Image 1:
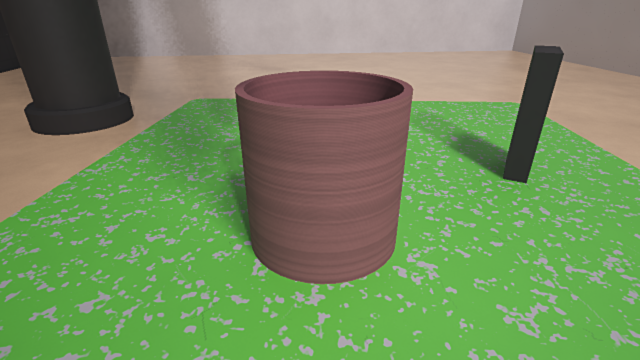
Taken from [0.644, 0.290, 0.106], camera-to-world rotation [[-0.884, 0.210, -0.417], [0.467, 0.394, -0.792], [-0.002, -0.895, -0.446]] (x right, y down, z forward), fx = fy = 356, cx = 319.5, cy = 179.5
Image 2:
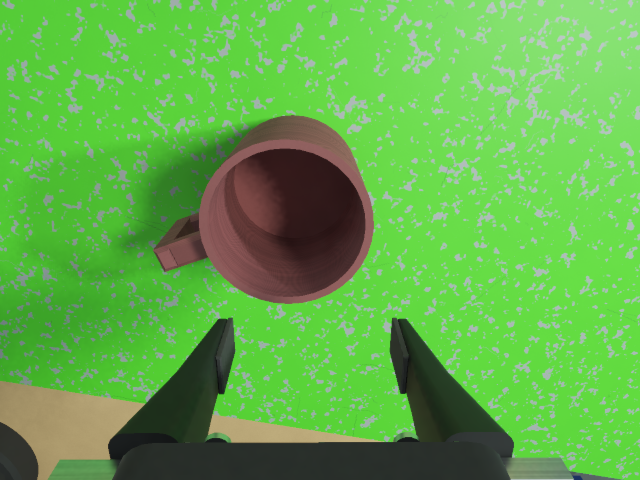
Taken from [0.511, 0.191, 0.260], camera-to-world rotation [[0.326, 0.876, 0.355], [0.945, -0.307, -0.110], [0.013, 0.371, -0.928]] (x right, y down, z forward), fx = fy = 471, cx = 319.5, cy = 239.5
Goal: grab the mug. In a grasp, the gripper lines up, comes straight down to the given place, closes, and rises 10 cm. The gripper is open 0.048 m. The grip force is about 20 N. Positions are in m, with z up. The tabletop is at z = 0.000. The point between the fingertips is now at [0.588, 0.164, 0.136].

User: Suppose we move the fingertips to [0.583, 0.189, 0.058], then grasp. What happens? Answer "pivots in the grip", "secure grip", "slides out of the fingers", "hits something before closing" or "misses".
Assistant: secure grip
